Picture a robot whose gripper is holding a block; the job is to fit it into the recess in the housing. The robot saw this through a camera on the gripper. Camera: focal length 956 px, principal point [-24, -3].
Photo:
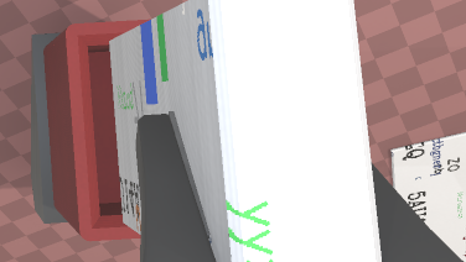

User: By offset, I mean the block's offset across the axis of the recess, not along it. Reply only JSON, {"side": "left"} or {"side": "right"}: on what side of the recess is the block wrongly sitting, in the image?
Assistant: {"side": "left"}
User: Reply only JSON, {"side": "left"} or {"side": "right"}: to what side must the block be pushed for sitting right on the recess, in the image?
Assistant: {"side": "right"}
